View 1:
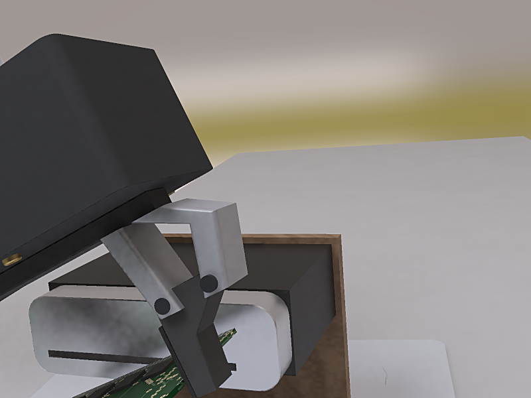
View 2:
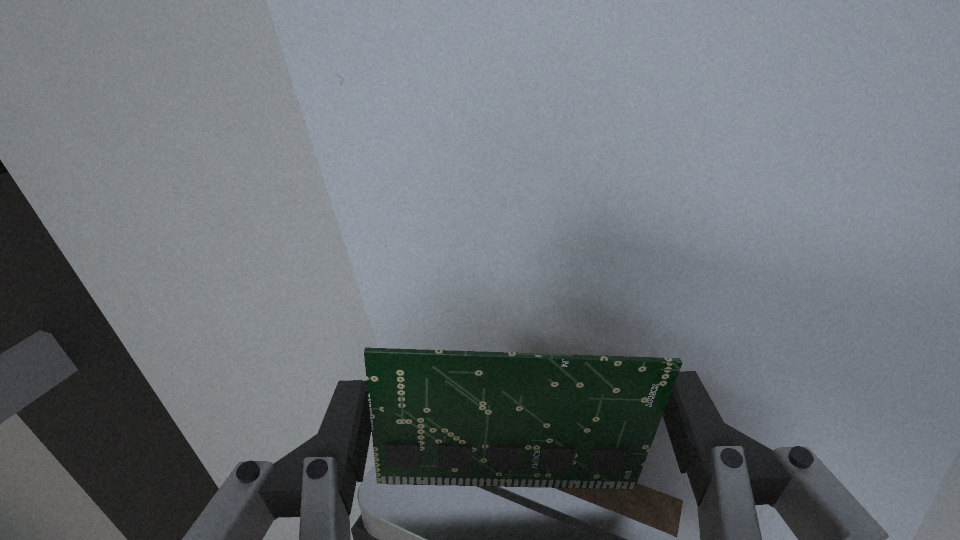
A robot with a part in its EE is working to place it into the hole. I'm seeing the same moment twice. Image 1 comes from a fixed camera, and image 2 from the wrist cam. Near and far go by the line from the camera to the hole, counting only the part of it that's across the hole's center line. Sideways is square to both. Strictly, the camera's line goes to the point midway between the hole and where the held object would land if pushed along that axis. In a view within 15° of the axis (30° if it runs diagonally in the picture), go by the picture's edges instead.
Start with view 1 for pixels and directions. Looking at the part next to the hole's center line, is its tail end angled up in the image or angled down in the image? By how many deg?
0°

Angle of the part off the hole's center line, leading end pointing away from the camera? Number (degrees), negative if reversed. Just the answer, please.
-3

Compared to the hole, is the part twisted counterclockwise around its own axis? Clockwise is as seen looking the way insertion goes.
yes

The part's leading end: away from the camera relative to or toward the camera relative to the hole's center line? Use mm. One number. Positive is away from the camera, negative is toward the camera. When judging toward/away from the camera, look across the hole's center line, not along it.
-9

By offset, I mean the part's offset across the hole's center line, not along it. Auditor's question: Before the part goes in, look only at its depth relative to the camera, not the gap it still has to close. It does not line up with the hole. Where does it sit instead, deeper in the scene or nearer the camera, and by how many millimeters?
Nearer the camera, 9 mm
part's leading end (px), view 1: (149, 366)
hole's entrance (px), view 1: (137, 359)
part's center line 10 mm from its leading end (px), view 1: (134, 380)
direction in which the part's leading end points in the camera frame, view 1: [0.36, -0.23, 0.90]
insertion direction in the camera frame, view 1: [0.33, -0.19, 0.93]
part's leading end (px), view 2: (506, 484)
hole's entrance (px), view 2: (540, 508)
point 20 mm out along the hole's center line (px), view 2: (545, 469)
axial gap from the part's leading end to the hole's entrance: 9 mm
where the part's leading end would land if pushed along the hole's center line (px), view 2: (506, 502)
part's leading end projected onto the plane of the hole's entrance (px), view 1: (162, 355)

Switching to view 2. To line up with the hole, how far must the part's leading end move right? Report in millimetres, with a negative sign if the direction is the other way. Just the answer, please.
10
